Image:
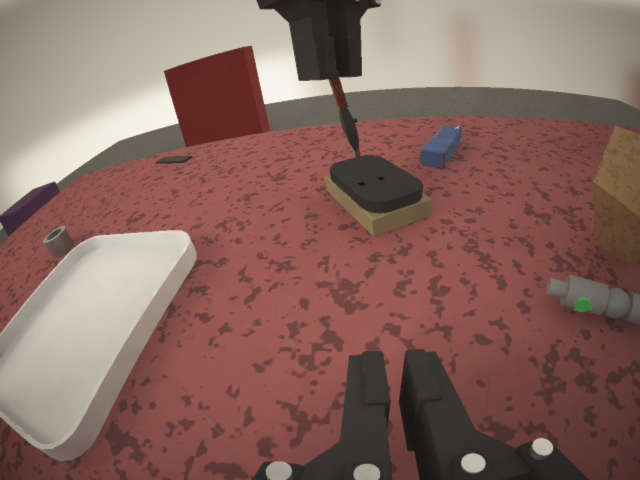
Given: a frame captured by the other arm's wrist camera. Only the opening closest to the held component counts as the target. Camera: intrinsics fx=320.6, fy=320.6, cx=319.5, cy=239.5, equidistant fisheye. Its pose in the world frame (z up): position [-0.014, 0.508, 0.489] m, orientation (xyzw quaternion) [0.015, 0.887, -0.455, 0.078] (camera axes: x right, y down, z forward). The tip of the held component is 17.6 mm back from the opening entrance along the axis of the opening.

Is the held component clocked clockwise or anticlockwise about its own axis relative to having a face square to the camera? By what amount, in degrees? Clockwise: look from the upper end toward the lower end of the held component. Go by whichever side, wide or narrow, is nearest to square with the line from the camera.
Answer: Can't tell exactly from this view: somewhere between 2° clockwise and 59° anticlockwise. A closer look or another angle would help.
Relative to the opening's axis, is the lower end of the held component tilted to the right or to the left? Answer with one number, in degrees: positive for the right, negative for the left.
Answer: 9
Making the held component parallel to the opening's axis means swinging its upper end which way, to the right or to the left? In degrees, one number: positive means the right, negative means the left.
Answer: 9
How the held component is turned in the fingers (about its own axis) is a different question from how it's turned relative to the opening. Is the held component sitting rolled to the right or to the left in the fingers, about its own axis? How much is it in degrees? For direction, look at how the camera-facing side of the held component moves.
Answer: Unclear from this view: probably between 51° left and 10° right. I'd look again from closer, or from another side.
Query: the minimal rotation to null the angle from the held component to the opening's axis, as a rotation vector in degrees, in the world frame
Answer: [7, -9, 0]
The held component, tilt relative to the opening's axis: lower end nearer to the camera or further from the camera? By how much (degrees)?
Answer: 8° further
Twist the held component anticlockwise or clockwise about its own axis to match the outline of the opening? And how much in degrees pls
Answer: Can't tell exactly from this view: probably between 1° clockwise and 60° anticlockwise. I'd look again from closer, or from another side.
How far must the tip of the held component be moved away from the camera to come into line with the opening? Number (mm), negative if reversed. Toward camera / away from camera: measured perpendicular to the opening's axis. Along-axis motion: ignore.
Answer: -1.0
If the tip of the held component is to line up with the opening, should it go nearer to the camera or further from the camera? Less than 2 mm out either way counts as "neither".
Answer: neither
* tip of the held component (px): [357, 156]
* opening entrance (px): [362, 184]
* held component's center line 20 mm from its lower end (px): [348, 125]
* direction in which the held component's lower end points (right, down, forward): [0.31, 0.70, 0.65]
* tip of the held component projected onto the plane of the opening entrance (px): [360, 183]
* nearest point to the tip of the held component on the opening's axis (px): [359, 156]
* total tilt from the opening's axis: 12°
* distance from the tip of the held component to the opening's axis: 1.3 mm
